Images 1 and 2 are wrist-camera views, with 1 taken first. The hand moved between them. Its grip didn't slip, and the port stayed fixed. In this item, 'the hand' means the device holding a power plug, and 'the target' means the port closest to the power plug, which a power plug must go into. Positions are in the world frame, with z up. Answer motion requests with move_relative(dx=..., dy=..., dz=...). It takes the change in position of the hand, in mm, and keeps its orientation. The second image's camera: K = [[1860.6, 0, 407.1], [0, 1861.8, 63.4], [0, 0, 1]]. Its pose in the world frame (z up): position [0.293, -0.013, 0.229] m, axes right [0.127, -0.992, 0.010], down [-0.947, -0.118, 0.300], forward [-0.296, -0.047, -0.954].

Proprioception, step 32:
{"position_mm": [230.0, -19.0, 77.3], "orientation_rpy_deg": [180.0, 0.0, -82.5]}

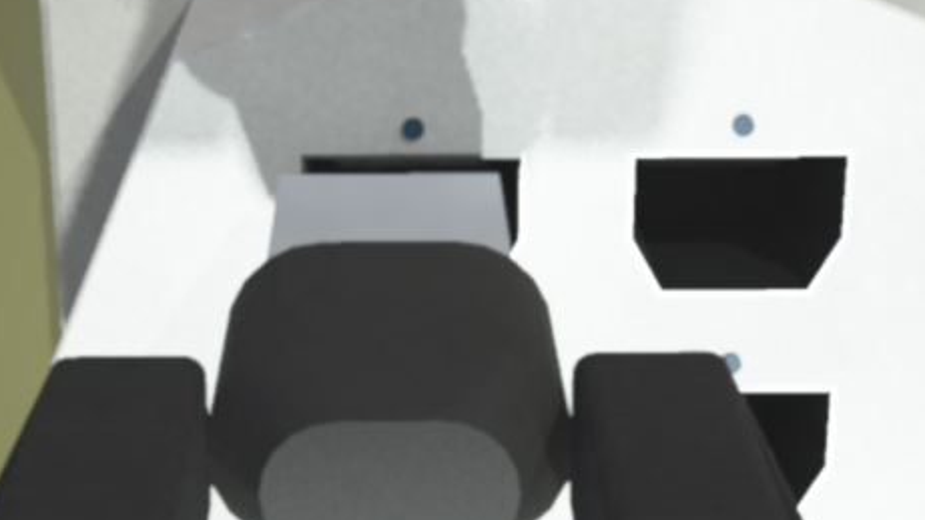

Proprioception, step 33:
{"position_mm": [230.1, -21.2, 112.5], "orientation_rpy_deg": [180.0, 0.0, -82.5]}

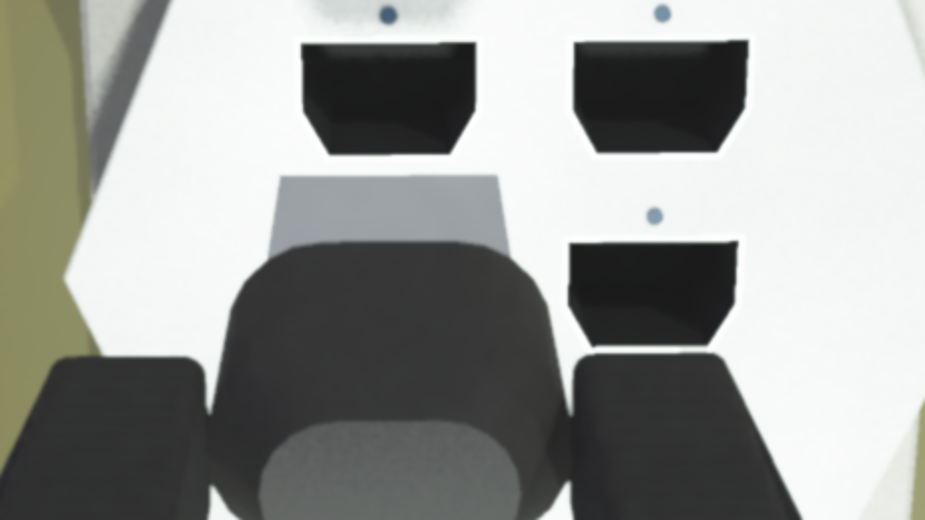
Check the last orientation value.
[180.0, 0.0, -82.5]
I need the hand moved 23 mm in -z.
move_relative(dx=0.0, dy=0.0, dz=-23.0)
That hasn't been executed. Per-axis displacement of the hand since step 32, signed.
[0.1, -2.2, 35.2]
